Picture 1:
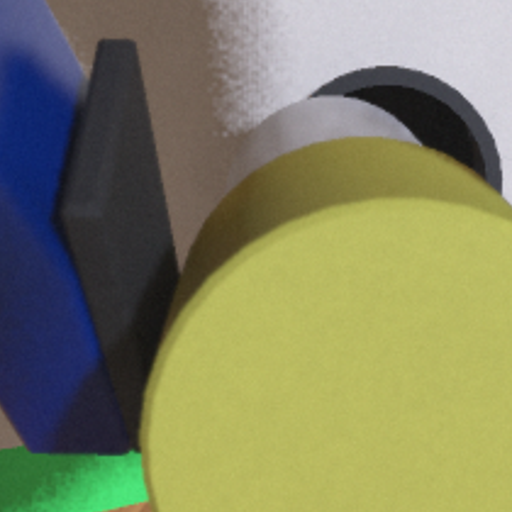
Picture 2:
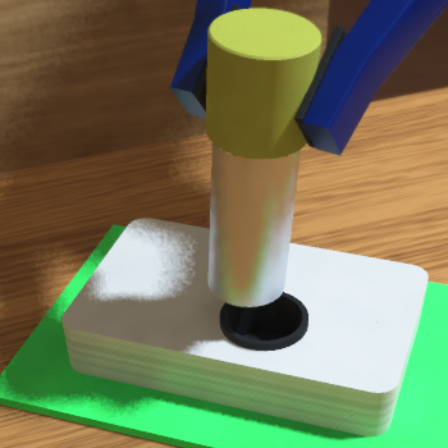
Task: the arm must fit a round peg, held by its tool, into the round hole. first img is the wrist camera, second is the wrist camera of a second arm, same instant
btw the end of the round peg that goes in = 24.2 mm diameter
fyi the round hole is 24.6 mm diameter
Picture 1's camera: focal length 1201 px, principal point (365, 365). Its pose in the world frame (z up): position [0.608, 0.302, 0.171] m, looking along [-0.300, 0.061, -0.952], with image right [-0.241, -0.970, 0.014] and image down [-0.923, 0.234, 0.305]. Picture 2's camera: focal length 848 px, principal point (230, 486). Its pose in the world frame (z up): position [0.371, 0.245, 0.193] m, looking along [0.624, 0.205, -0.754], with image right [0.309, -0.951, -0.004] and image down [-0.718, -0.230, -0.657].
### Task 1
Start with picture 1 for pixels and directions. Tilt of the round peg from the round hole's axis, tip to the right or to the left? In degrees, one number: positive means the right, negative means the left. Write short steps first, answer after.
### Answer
Tip at (330, 200)
50 mm back along its center line: (361, 318)
If it were straight, that would be at (320, 315)
The difference has a component of 40.3 px to the right
At about 13.13 px/mm, that's 40.3 / 13.13 = 3.1 mm
Its tail end leans asin(3.1 / 50) = 4° that way, so its tip points to the left
Answer: -4
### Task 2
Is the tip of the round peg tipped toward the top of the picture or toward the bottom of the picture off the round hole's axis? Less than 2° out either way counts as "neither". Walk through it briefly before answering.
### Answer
Tip at (330, 200)
50 mm back along its center line: (361, 318)
If it were straight, that would be at (320, 315)
The difference has a component of 3.2 px toward the bottom of the picture
At about 12.66 px/mm, that's 3.2 / 12.66 = 0.3 mm
Its tail end leans asin(0.3 / 50) = 0° that way
Answer: neither
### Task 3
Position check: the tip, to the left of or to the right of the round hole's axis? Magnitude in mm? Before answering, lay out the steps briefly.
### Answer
Tip at (330, 200), round hole at (386, 187)
Gap along the axis ≈ 8.5 mm
Pushed straight in, it lands at (331, 188)
Its miss has a component of 55.2 px to the left
Scale that way ≈ 8.16 px/mm
Offset = 55.2 / 8.16 = 6.8 mm
Answer: 6.8 mm left
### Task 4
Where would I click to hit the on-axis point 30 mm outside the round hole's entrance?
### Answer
(395, 237)
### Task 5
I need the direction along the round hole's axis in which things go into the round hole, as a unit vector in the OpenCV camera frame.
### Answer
[-0.01, -0.31, 0.95]
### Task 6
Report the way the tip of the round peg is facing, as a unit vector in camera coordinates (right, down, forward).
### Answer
[-0.08, -0.31, 0.95]
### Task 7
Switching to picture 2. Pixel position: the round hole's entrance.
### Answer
(264, 315)
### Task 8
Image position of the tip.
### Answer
(246, 287)
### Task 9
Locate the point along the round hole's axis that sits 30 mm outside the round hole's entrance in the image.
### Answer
(266, 233)
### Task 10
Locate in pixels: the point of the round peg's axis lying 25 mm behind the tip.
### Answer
(251, 217)
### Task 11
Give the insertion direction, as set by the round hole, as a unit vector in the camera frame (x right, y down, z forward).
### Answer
[0.00, 0.66, 0.75]
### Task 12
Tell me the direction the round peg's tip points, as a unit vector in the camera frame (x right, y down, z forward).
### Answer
[-0.05, 0.63, 0.78]
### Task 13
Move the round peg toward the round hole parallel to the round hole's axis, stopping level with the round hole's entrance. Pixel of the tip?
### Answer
(245, 309)
